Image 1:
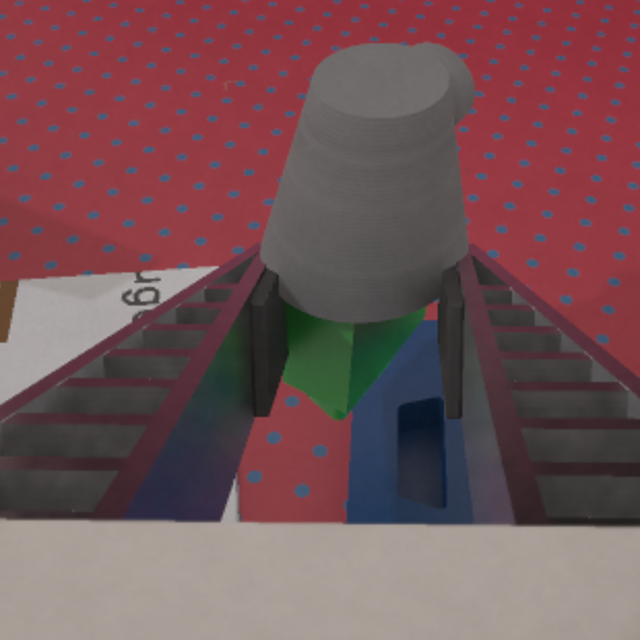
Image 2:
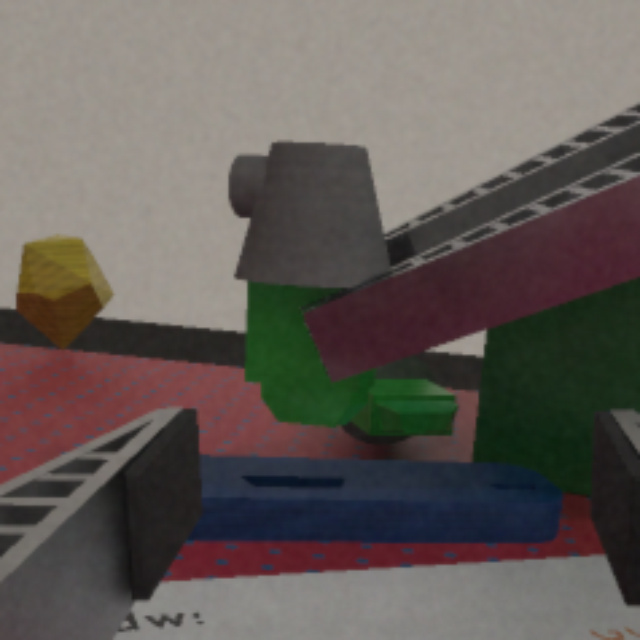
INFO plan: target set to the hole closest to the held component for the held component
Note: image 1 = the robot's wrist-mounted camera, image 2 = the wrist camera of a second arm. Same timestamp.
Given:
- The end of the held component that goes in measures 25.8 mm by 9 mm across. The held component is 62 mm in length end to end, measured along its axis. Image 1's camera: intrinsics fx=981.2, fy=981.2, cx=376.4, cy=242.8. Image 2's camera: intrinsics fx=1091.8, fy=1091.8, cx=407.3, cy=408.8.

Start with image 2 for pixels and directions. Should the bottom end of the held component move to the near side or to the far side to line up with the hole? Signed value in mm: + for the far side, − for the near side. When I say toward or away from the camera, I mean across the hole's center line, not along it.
+13

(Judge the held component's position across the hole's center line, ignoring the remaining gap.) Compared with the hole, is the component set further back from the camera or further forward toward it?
Further forward

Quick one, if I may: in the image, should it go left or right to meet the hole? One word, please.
left

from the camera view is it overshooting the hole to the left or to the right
to the right

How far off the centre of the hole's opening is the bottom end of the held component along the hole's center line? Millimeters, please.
18 mm

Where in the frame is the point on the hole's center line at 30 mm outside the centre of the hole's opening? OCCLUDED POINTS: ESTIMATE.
[304, 361]

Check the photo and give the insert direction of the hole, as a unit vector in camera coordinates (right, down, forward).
[-0.09, 0.97, 0.22]

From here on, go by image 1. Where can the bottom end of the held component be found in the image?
[353, 383]

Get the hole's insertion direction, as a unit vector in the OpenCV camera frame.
[-0.03, 0.75, 0.66]

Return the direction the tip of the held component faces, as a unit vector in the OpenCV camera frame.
[-0.08, 0.77, 0.64]

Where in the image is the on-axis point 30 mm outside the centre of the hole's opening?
[432, 341]

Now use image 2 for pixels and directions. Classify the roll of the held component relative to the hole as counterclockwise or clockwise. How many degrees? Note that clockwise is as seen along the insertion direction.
clockwise, 29 degrees

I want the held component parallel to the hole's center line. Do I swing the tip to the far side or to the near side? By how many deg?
far side, 2 degrees

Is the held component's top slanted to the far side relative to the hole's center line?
yes

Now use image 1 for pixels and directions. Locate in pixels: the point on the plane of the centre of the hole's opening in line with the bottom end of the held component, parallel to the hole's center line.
[352, 447]

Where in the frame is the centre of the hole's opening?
[421, 449]

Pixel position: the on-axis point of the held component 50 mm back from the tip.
[374, 151]

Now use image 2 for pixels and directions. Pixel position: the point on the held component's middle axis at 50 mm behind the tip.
[317, 201]

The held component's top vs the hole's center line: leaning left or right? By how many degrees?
left, 2 degrees

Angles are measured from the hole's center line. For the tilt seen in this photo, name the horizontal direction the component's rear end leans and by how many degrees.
Left, 2°

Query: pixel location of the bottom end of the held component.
[309, 422]

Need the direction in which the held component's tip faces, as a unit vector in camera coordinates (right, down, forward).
[-0.05, 0.98, 0.18]

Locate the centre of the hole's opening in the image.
[295, 481]

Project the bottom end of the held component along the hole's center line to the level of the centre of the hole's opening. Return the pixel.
[303, 498]

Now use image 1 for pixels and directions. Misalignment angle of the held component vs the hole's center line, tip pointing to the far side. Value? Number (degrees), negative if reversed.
-2

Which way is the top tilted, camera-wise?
Away from the camera.

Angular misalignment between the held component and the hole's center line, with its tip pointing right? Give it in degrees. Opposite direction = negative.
-3
